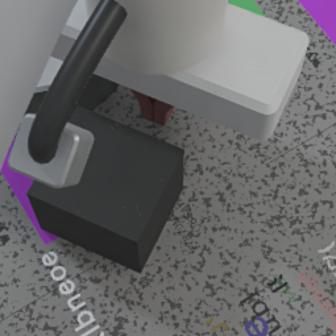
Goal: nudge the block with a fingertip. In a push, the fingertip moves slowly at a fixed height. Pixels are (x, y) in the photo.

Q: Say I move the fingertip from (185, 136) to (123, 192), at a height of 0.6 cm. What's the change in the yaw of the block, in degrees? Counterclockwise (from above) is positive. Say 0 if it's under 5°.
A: 0
